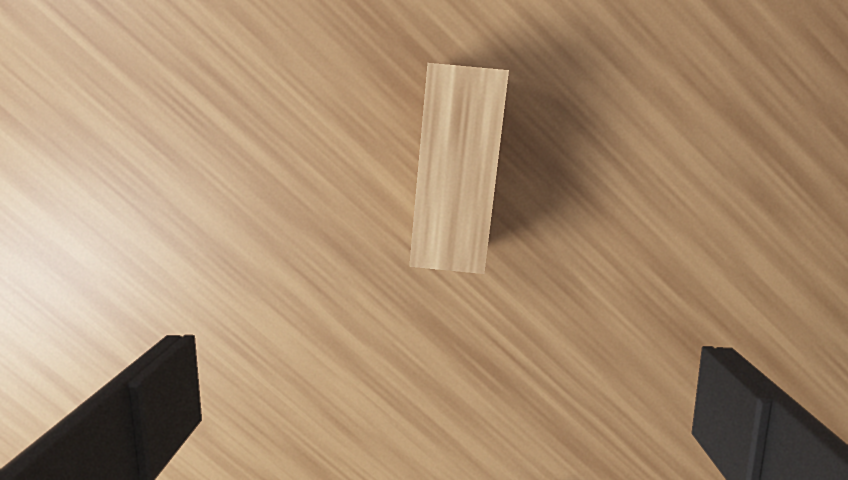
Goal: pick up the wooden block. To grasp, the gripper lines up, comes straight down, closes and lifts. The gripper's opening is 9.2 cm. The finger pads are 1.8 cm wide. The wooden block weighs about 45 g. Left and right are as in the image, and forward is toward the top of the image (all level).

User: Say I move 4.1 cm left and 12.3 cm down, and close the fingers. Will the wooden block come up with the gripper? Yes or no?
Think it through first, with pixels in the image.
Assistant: Open fingertips: (226, 235) and (458, 239)
Their height above the table: 1.6 cm
Way in: a finger hits the wooden block at (465, 231).
Answer: No
